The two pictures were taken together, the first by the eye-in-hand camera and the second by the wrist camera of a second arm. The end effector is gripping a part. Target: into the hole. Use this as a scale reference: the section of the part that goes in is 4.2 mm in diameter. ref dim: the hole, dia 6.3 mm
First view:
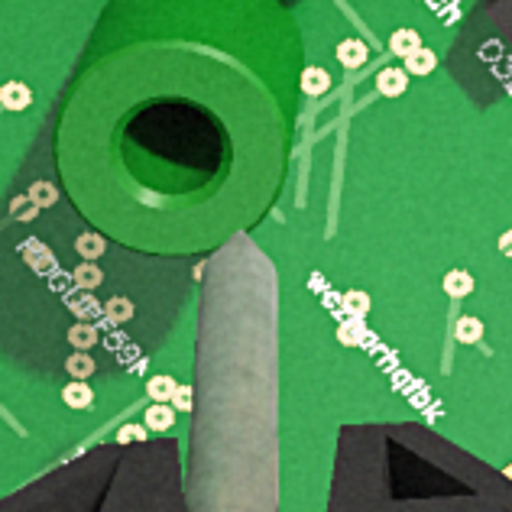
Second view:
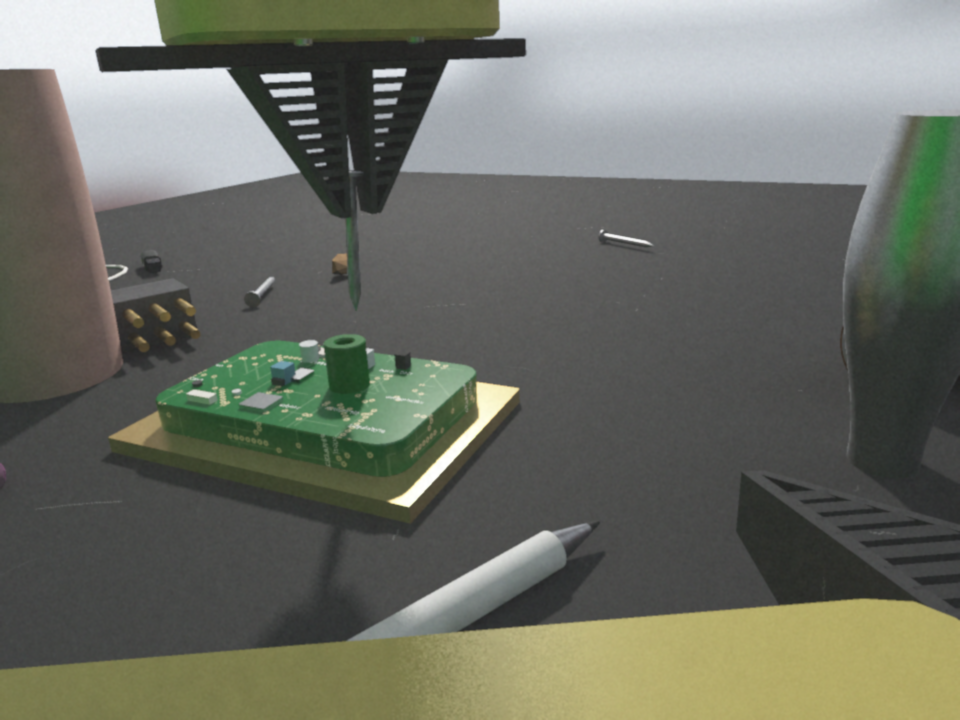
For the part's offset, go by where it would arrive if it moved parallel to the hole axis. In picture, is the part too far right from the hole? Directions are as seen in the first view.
Yes

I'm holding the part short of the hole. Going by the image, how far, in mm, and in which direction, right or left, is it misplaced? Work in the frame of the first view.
5 mm, right

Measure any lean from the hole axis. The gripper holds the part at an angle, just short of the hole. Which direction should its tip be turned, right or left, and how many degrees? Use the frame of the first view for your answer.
Right, 3.5 degrees

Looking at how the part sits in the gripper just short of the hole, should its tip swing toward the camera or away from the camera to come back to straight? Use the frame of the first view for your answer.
Its tip should swing 2.3° toward the camera.

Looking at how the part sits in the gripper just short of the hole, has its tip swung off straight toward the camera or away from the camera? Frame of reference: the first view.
Its tip has swung 2.3° away from the camera.

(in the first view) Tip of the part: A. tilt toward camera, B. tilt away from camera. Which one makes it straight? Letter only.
A
